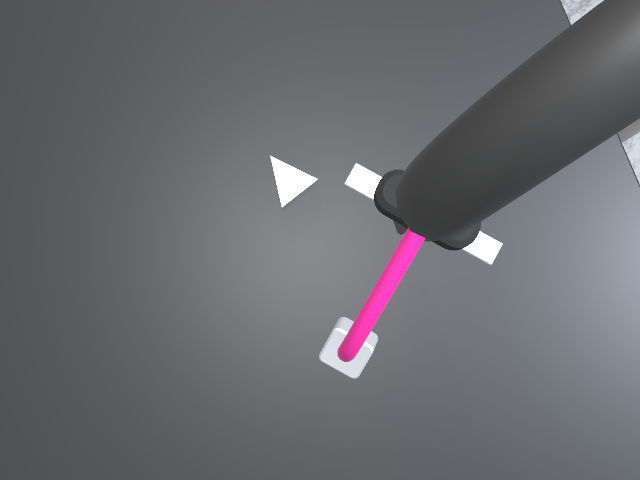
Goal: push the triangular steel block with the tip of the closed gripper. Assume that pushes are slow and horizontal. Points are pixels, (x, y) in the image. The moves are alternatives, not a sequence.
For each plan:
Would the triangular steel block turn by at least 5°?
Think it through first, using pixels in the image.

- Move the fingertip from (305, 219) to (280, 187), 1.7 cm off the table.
Center of mass: (290, 183)
Looking along the push, its line passes 1.0 cm left of the center of mass.
Pushing on the left turns it clockwise.
Answer: Yes.

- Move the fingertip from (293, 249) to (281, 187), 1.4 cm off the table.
Center of mass: (290, 183)
Looking along the push, its line passes 0.9 cm left of the center of mass.
Pushing on the left turns it clockwise.
Answer: Yes.

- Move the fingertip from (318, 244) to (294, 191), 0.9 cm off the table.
Center of mass: (290, 183)
The line of the push goes through the center of mass.
That leaves almost no lever to turn it.
Answer: No.

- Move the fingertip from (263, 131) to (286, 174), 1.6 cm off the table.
Center of mass: (290, 183)
Looking along the push, its line passes 0.1 cm left of the center of mass.
The fingertip meets that side 55° from head-on, so it slides along it, and the force ends up right of the center of mass.
That turns it counterclockwise.
Answer: Yes.

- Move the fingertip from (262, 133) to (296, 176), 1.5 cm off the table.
Center of mass: (290, 183)
Looking along the push, its line passes 0.8 cm left of the center of mass.
The fingertip meets that side 65° from head-on, so it slides along it, and the force ends up near the center of mass.
Answer: No.
